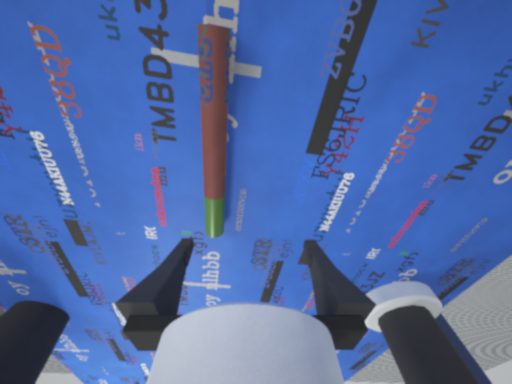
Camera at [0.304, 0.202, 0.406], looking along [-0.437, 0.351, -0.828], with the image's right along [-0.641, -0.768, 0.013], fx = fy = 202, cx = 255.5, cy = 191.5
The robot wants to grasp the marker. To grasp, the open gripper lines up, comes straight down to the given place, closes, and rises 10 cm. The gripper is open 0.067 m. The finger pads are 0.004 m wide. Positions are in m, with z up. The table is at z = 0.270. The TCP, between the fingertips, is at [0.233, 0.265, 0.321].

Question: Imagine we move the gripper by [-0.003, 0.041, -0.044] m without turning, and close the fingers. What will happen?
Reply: It's held firmly, and lifts cleanly.

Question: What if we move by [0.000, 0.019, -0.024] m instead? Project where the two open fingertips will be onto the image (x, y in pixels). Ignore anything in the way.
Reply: [185, 228] and [275, 230]

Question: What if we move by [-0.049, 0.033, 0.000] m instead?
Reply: [215, 294] and [302, 294]
